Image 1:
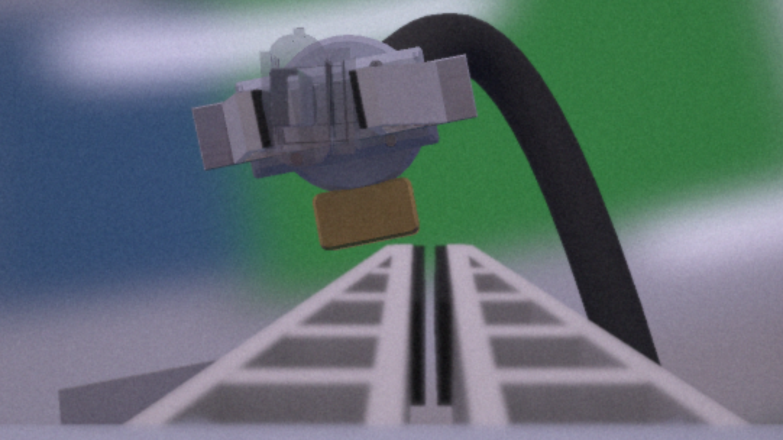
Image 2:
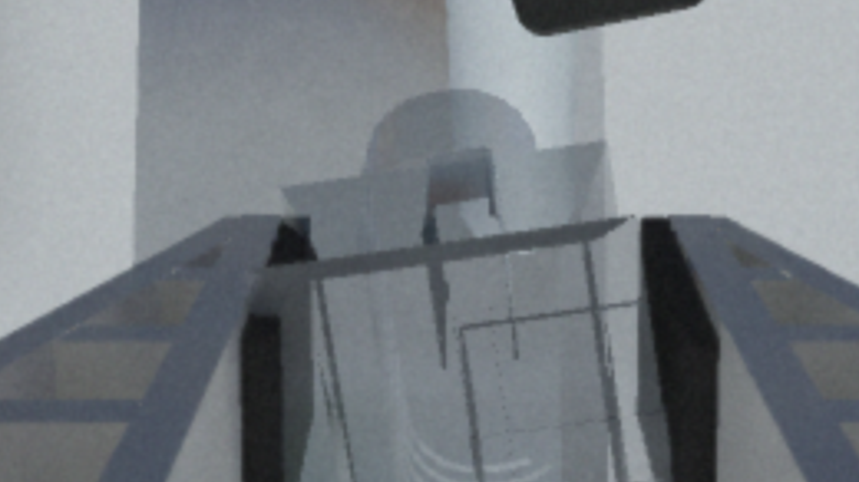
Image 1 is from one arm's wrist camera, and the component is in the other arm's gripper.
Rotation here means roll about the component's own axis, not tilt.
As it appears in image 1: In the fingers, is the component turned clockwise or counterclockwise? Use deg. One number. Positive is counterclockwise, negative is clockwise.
-8
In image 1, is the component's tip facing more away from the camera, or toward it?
toward
